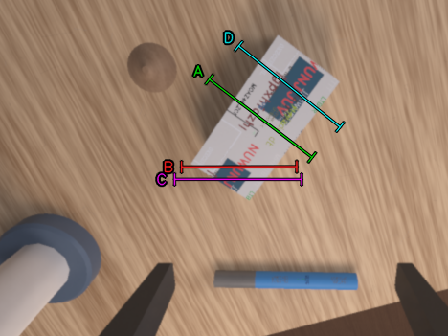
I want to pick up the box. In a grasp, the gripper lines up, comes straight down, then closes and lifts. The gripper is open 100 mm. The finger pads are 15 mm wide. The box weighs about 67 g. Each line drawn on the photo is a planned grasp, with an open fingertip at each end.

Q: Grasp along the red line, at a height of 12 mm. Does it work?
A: No.
